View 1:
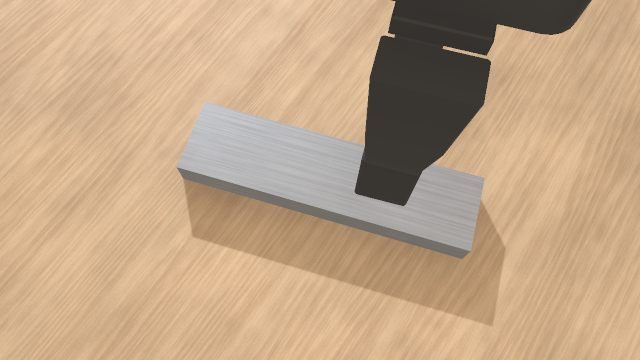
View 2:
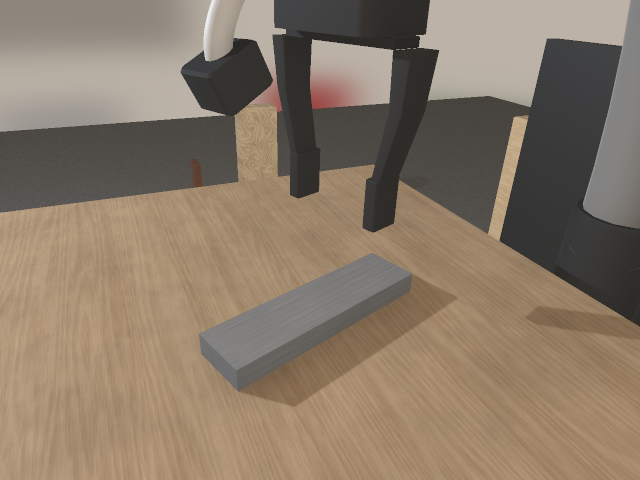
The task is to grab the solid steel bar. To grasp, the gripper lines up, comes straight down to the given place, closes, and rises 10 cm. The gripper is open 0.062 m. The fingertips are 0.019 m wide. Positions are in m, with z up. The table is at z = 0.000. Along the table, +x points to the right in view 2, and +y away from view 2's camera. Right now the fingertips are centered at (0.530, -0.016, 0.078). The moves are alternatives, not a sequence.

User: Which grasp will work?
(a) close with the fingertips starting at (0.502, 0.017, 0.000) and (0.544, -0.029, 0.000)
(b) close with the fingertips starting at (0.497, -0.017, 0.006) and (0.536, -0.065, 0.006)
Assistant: (b)

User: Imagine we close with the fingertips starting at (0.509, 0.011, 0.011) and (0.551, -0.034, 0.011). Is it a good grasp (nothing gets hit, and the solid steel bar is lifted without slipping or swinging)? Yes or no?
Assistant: No

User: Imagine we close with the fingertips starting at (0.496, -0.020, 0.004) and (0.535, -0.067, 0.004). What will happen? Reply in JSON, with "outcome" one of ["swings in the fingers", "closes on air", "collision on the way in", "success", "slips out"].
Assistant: {"outcome": "success"}

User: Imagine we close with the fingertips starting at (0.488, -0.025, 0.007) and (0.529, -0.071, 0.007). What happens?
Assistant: It's held firmly, and lifts cleanly.
